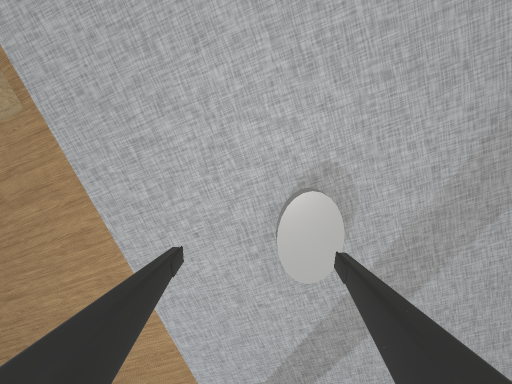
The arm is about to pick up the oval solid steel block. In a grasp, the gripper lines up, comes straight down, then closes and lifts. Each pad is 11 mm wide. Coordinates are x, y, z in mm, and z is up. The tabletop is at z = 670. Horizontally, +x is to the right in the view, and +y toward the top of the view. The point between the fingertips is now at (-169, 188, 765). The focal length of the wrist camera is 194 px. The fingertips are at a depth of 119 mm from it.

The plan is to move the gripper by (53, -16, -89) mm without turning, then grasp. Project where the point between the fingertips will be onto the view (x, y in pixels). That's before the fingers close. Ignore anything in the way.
(309, 223)

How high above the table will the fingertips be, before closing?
6 mm

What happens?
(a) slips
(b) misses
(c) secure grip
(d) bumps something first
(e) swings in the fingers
c

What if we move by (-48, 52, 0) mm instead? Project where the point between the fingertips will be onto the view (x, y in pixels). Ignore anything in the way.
(171, 172)

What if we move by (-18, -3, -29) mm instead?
(235, 237)

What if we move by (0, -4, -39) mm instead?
(259, 233)
